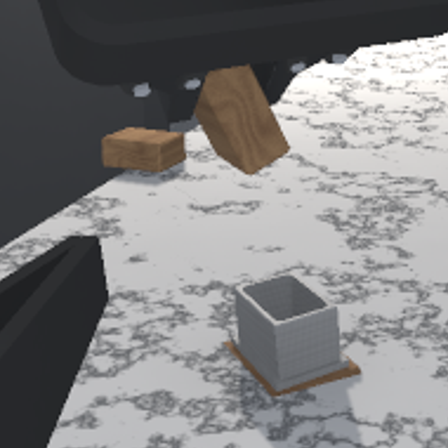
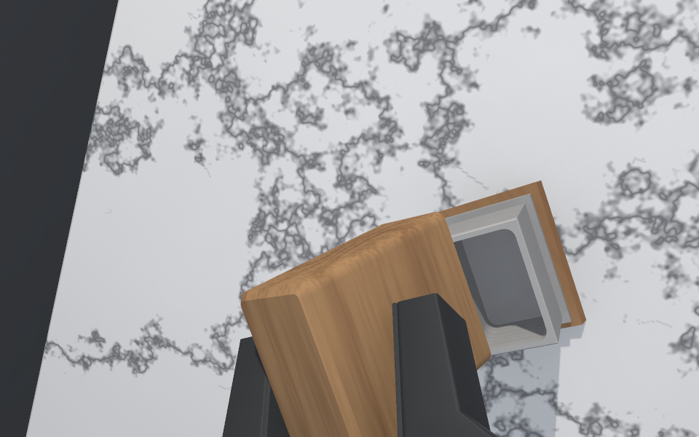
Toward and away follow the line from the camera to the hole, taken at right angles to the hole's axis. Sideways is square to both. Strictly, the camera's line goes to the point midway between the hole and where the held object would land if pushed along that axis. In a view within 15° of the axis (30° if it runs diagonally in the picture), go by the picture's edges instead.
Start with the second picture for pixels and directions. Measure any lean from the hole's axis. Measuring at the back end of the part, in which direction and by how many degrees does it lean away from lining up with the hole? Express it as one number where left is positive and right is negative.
+14.5°
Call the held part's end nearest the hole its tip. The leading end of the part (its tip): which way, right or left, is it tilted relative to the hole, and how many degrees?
Right, 14.5°
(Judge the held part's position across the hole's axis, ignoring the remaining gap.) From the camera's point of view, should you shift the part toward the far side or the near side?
The far side
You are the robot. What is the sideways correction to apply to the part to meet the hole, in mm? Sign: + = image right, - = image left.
+12 mm
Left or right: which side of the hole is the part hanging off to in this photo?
left
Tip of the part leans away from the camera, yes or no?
No
